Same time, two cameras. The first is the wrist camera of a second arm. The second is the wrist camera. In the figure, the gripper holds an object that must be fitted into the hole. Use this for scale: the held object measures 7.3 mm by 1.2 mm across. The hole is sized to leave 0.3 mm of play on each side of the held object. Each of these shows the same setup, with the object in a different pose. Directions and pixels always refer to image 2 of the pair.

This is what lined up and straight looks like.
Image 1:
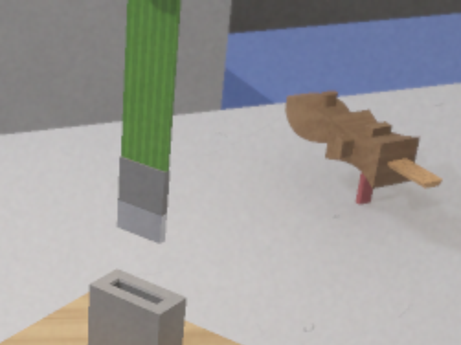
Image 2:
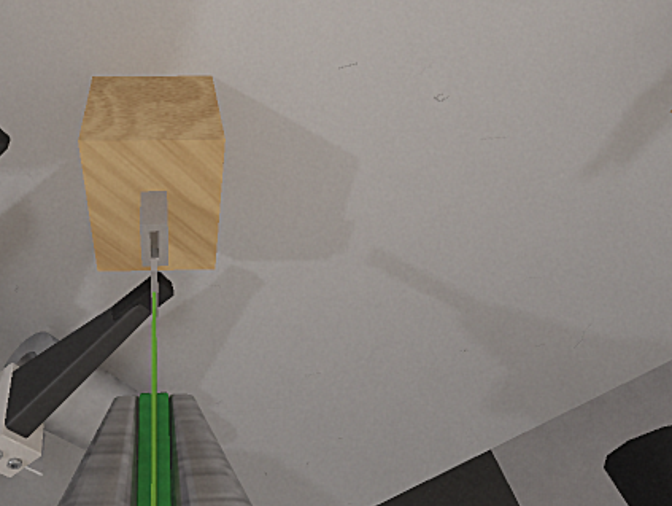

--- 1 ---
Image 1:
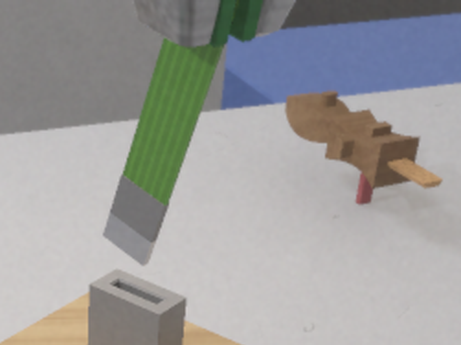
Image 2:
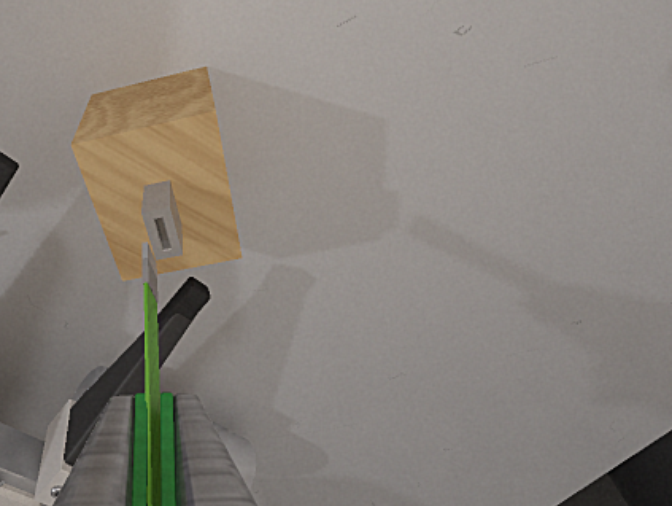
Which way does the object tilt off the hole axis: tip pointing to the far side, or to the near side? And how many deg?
16.2° to the near side
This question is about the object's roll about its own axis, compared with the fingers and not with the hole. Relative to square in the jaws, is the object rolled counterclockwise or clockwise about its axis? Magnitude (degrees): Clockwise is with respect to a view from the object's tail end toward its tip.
13.1° counterclockwise
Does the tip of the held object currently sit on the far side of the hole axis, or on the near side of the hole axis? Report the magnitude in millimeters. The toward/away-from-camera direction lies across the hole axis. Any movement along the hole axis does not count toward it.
0.3 mm to the far side
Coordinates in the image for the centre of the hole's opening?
x=162, y=234
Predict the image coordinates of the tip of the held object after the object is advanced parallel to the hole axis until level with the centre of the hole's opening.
x=150, y=235
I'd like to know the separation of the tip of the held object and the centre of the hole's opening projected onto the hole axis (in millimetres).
7.2

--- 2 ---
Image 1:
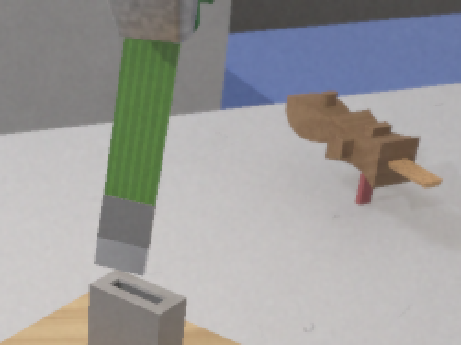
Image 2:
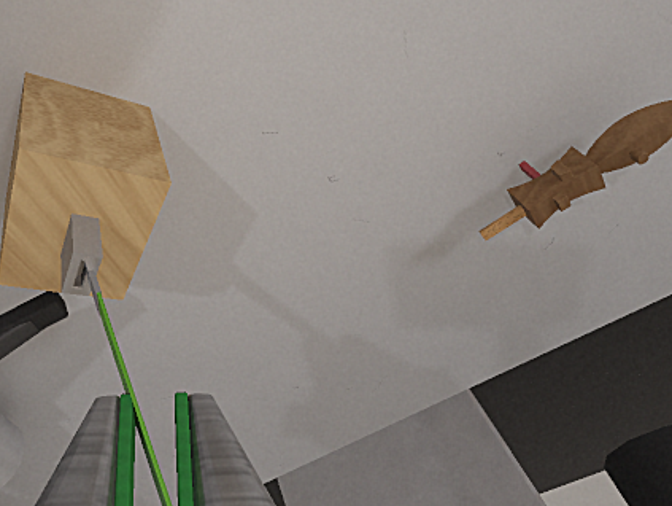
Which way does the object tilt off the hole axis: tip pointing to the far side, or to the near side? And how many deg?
1.9° to the near side
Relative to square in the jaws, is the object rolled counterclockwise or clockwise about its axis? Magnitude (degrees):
0.8° clockwise
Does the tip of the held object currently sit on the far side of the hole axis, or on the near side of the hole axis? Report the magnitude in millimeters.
3.5 mm to the near side
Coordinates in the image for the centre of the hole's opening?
x=81, y=275
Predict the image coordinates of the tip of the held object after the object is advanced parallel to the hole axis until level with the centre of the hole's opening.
x=88, y=263
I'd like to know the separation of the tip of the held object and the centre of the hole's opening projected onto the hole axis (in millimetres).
1.8

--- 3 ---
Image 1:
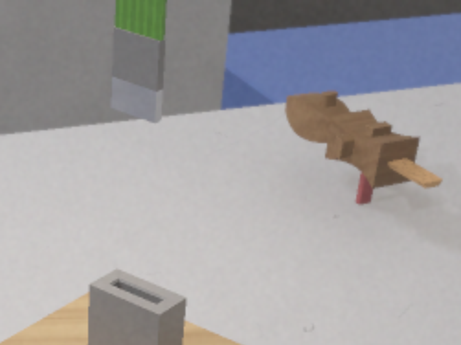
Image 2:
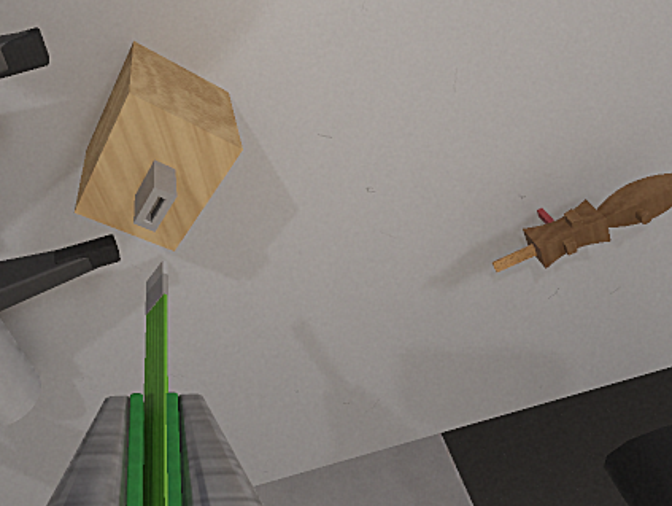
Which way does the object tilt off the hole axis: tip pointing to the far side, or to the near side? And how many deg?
0.2° to the far side
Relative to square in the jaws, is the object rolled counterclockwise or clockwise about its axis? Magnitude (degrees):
31.0° clockwise
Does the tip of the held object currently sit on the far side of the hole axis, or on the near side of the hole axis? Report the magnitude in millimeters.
1.6 mm to the near side
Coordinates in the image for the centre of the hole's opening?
x=154, y=210
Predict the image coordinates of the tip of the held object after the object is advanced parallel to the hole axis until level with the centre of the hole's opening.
x=156, y=205
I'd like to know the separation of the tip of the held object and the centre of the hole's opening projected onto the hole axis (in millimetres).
24.7

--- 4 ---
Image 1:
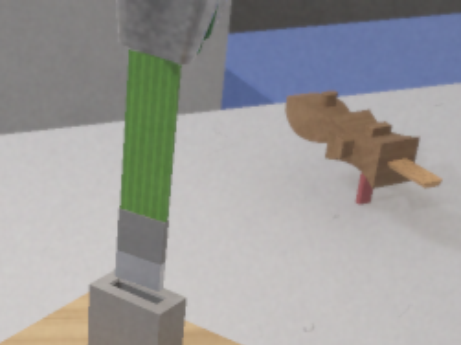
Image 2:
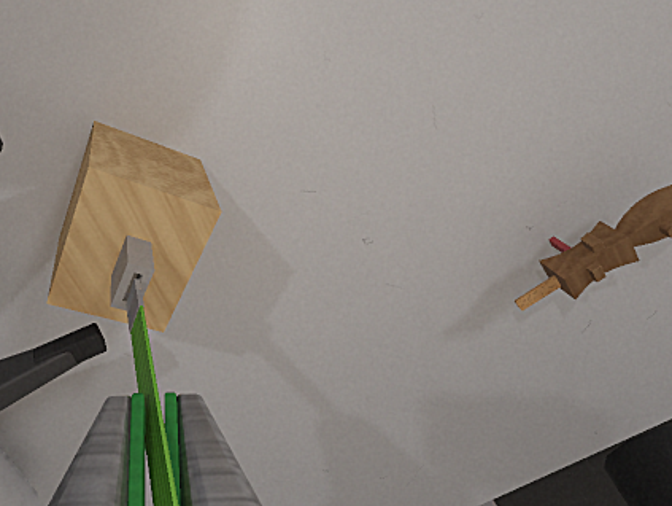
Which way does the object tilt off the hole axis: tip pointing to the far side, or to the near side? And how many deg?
0.0°
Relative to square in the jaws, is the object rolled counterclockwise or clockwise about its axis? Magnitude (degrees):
18.3° clockwise
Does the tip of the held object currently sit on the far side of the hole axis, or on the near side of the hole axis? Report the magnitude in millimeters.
0.1 mm to the far side
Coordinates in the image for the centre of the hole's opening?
x=132, y=288
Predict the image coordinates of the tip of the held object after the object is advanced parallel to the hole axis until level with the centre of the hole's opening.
x=132, y=289
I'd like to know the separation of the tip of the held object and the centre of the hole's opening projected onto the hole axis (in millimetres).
1.3

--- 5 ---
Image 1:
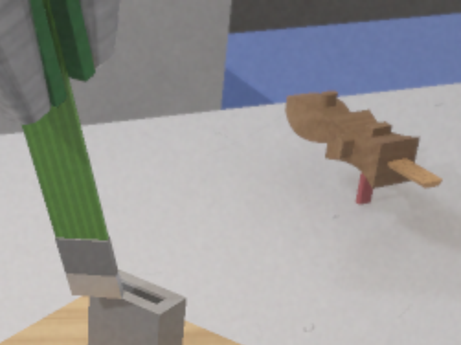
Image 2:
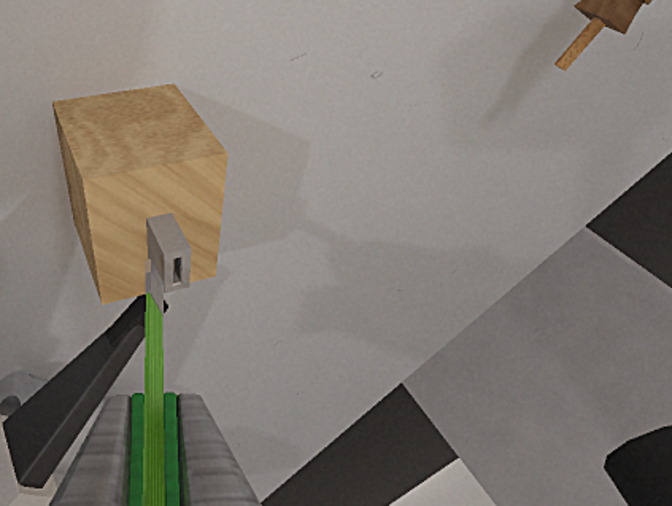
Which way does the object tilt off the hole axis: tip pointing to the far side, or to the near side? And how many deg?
8.1° to the far side
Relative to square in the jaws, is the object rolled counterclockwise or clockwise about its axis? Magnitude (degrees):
20.0° counterclockwise
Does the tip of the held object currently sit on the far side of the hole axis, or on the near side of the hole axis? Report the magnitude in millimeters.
4.2 mm to the near side
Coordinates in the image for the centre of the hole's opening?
x=177, y=271
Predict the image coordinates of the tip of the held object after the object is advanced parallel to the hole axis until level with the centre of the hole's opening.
x=153, y=269
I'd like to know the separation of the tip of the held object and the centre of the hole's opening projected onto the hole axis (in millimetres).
0.8
